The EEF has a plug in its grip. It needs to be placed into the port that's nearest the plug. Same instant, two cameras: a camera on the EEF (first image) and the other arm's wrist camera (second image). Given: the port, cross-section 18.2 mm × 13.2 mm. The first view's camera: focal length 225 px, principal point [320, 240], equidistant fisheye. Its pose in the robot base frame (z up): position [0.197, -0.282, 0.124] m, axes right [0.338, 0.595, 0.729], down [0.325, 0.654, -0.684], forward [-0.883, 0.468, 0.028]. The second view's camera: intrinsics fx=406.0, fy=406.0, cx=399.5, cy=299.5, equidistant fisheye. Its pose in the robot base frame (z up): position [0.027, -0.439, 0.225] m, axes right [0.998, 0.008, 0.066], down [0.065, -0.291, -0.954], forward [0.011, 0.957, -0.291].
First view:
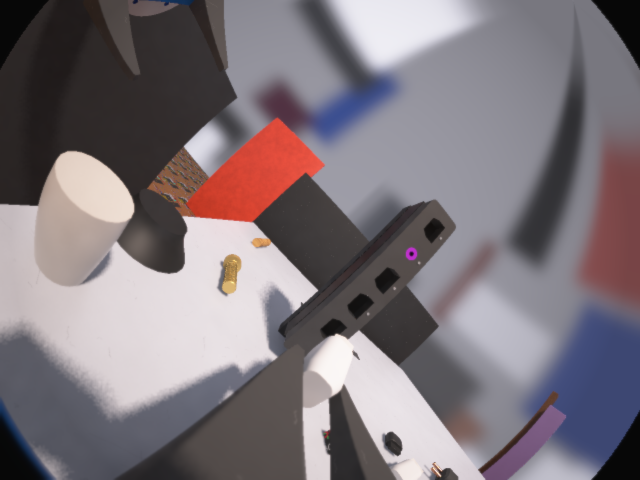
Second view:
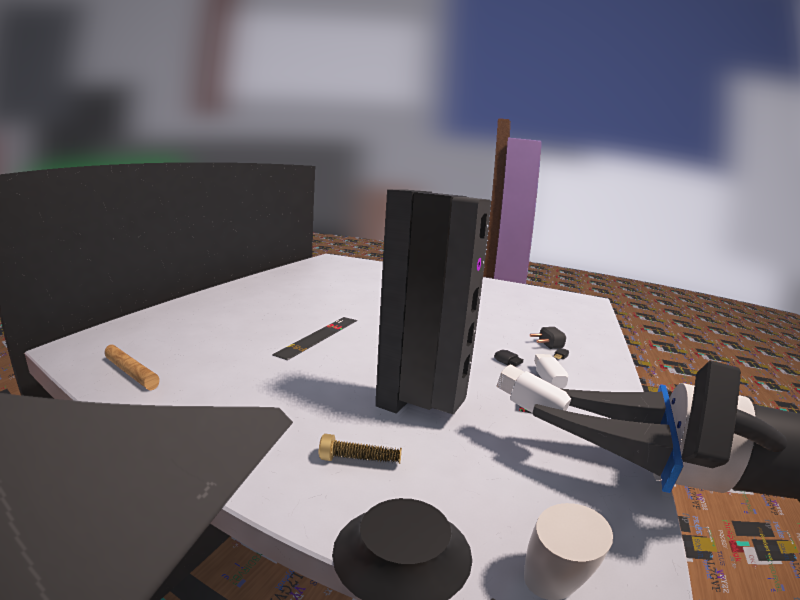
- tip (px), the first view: [335, 347]
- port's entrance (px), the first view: [332, 329]
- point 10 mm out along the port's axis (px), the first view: [333, 335]
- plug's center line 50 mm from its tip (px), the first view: [311, 386]
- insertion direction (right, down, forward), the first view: [-0.02, 0.02, 1.00]
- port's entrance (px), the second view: [465, 367]
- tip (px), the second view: [502, 377]
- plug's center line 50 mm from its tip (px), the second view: [559, 408]
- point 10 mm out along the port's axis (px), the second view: [478, 370]
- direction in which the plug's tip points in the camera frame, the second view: [-0.70, -0.37, 0.61]
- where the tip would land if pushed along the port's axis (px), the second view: [465, 367]
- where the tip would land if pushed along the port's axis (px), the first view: [332, 329]
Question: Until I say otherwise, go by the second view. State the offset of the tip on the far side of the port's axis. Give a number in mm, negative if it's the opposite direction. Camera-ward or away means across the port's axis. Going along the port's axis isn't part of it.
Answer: 0.0
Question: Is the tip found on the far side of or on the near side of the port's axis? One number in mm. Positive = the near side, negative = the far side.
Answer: 0.0
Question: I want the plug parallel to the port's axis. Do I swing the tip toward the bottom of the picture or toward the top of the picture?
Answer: down
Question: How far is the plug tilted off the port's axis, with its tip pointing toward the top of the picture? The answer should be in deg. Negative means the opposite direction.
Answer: 14
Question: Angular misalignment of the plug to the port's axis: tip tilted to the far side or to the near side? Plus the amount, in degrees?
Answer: far side, 11°
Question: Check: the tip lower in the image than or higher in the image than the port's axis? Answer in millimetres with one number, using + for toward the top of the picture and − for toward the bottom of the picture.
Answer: -0.1
